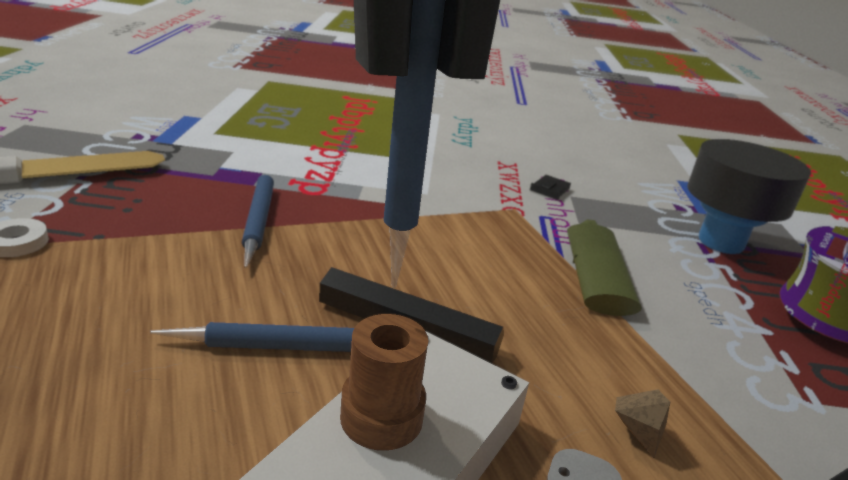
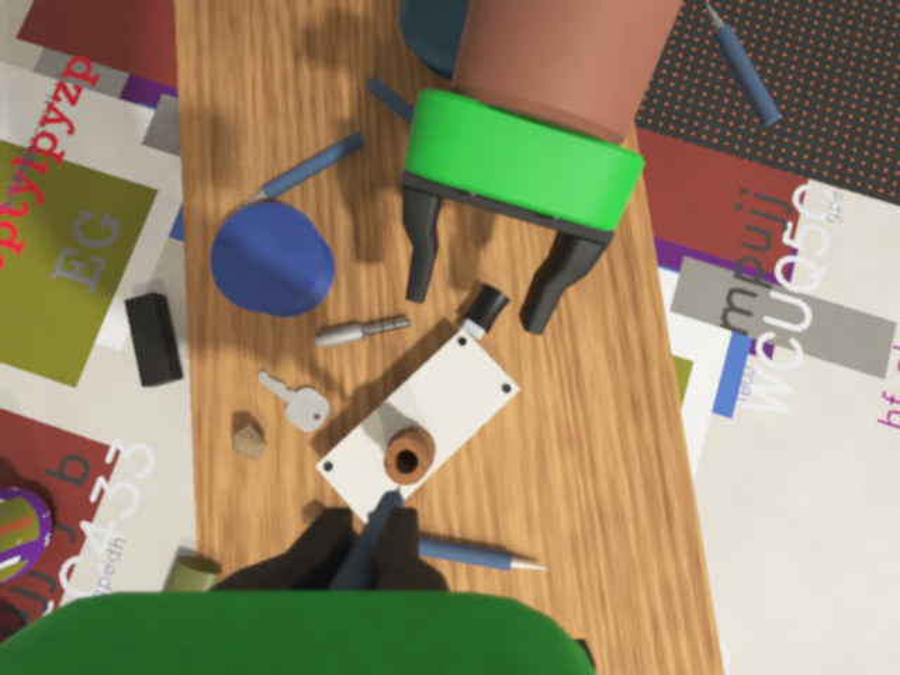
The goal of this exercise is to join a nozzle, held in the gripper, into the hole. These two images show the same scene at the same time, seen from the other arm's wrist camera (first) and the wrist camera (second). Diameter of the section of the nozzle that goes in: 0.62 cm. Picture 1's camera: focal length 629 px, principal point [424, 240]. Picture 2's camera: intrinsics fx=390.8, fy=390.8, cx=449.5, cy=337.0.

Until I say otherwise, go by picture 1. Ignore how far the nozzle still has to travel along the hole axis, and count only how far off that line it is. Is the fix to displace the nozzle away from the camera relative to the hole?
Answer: No
